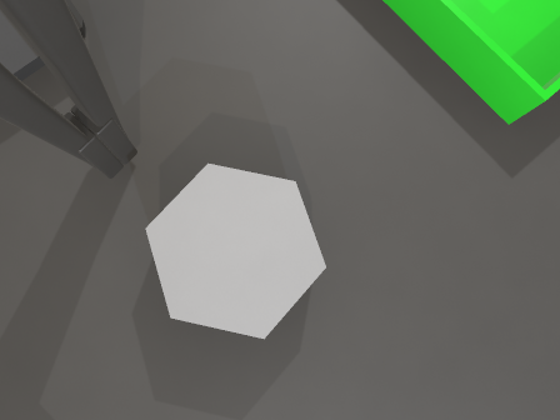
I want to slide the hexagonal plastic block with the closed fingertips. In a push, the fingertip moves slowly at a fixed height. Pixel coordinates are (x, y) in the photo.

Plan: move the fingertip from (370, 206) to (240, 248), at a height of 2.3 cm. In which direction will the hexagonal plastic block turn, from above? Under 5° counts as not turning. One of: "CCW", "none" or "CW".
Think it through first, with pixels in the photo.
In the photo, it goes mostly left.
The center of mass is at (235, 251).
The push's line passes through the center of mass.
Pushing left, through the center of mass, slides it with almost no turn.
Answer: none
